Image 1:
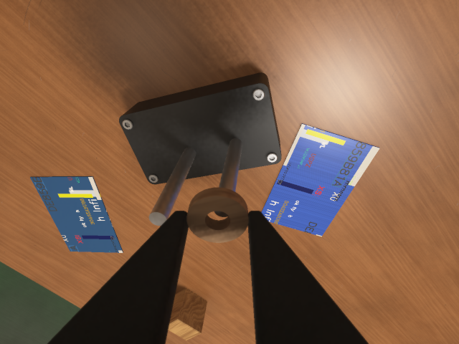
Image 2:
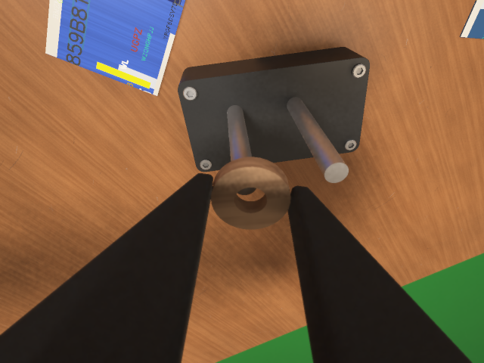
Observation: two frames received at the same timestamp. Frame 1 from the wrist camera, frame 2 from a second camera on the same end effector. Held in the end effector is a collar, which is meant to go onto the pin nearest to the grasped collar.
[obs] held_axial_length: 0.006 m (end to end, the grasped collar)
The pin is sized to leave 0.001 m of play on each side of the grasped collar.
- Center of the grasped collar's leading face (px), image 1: (218, 211)
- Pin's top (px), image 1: (223, 209)
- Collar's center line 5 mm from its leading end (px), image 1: (217, 219)
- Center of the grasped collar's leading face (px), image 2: (250, 189)
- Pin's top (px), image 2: (245, 185)
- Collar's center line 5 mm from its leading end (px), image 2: (250, 199)
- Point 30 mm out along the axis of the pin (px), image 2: (255, 262)
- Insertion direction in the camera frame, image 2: [-0.08, -0.57, 0.82]
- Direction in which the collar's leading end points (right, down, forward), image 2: [0.01, -0.56, 0.83]
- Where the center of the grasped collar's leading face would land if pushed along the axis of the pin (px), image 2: (250, 186)
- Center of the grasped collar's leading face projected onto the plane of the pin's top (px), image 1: (218, 209)
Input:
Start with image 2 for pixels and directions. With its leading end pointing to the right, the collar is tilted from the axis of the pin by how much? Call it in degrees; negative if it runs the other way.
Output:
5
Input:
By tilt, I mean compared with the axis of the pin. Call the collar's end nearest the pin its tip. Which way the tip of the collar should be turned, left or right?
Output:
It should be turned to the left.
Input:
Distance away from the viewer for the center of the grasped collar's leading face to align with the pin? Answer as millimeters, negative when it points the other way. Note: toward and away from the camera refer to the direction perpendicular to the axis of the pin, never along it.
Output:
-0.8
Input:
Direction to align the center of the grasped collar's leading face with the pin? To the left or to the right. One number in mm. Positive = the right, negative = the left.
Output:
-1.5
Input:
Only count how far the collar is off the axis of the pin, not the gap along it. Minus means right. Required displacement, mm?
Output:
1.5 mm
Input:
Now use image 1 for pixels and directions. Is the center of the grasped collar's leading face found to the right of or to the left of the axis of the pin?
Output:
Left
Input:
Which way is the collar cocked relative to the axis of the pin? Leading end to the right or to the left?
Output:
Left
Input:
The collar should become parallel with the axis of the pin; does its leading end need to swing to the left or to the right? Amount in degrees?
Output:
Right, 5 degrees
